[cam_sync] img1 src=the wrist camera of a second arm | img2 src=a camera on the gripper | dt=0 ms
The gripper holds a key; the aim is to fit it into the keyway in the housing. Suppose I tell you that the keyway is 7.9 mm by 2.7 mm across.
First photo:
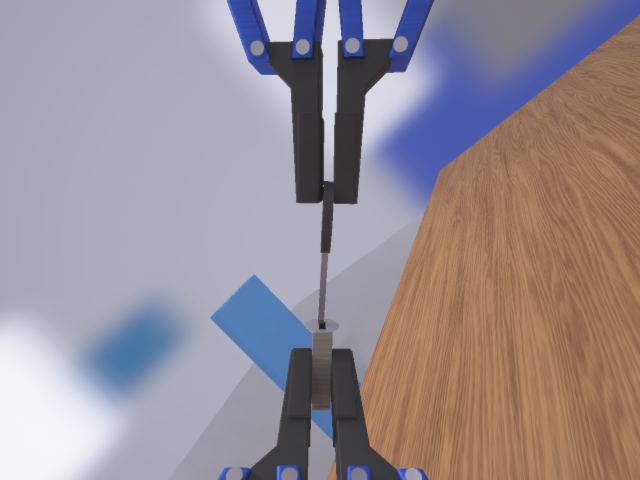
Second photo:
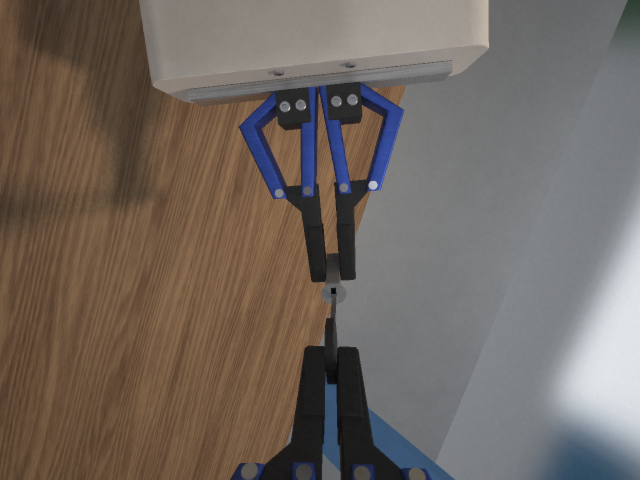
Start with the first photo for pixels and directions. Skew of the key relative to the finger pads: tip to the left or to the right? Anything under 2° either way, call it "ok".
Left

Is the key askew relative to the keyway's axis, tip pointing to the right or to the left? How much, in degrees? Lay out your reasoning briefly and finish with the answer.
Tip at (320, 321)
50 mm back along its center line: (327, 199)
If it were straight, that would be at (323, 197)
The difference has a component of 4.6 px to the right
At about 2.69 px/mm, that's 4.6 / 2.69 = 1.7 mm
Its tail end leans asin(1.7 / 50) = 2° that way, so its tip points to the left
Answer: Left, 2°

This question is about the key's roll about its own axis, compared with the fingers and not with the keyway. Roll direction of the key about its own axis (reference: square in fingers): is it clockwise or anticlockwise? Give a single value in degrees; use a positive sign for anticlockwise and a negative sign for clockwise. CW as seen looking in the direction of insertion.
6

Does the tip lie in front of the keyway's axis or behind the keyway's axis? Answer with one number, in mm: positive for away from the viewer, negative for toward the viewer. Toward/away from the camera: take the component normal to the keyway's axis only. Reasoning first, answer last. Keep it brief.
The first photo: tip at (320, 321), keyway at (322, 325)
The second photo: tip at (335, 297), keyway at (333, 293)
Let g be the gap along the axis, d the offset away from the first photo's camera, and s the offset to the right in the first photo
s ≈ -0.6 mm
In the first photo it looks 1.4 mm out along the axis: 0.91 g + 0.41 d = 1.4
In the second photo it looks 1.8 mm out along the axis: 0.58 g + 0.82 d + 0.05 s = 1.8
Solving: g = 0.8 mm, d = 1.7 mm
Answer: 1.7

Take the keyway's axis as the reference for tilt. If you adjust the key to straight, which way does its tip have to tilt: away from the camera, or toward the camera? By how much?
Toward the camera, 5 degrees

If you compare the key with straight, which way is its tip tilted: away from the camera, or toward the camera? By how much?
Away from the camera, 5 degrees
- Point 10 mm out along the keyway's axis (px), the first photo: (322, 301)
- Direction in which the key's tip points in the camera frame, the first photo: [-0.05, 0.96, 0.28]
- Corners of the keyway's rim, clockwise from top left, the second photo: (330, 287), (335, 287), (337, 299), (331, 300)
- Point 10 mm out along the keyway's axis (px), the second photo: (333, 305)
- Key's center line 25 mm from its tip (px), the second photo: (333, 324)
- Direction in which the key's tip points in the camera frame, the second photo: [0.07, -0.37, 0.93]
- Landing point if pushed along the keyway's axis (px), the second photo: (335, 296)
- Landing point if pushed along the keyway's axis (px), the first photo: (320, 323)
